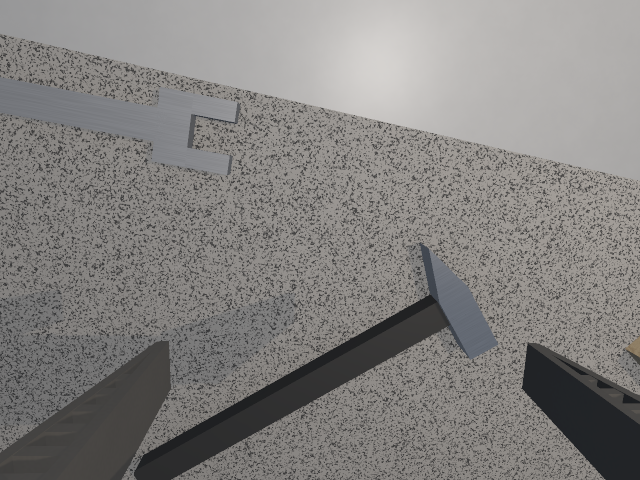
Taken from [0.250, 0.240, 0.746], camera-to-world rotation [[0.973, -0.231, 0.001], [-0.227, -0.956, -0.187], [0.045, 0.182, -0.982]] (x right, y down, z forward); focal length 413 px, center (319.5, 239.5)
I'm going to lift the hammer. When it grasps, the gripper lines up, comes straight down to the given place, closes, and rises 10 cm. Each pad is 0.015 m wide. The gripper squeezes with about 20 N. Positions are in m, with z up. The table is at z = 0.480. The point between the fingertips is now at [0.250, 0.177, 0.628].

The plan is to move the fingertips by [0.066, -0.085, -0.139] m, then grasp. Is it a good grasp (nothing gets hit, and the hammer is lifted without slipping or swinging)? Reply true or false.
false

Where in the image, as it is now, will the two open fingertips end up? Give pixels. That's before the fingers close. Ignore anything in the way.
[368, 357] and [528, 357]

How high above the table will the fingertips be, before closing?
0.010 m

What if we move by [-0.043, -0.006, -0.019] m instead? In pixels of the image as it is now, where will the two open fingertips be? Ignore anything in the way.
[72, 383] and [383, 383]

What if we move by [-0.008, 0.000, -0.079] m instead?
[204, 291] and [426, 294]

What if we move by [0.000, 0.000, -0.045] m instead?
[204, 312] and [468, 314]

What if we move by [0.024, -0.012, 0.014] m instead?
[250, 408] and [637, 407]

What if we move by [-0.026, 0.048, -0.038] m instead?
[95, 214] and [390, 220]

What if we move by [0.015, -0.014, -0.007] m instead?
[235, 381] and [563, 381]

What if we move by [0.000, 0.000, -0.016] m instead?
[184, 342] and [500, 344]
